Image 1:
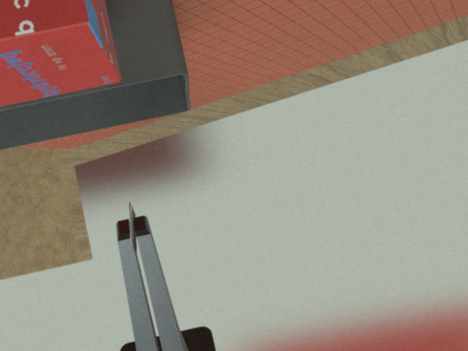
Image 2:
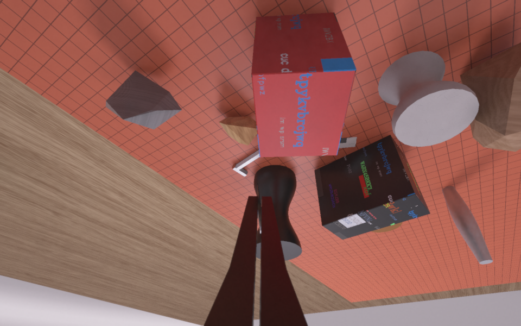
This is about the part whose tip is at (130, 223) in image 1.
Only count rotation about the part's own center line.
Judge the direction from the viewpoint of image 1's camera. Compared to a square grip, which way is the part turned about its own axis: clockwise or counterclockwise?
clockwise

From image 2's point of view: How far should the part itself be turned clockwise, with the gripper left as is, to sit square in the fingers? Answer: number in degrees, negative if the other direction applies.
9

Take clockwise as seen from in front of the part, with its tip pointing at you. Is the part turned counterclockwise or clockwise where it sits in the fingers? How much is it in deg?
9° clockwise
